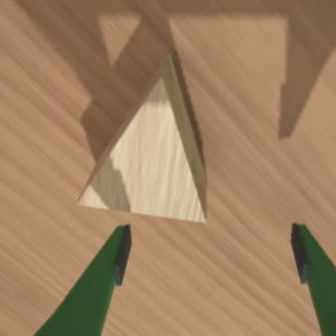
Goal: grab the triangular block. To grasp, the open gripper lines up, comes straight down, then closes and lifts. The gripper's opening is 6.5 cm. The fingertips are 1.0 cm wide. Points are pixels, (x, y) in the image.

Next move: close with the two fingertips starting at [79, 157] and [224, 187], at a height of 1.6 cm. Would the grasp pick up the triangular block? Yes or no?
Yes
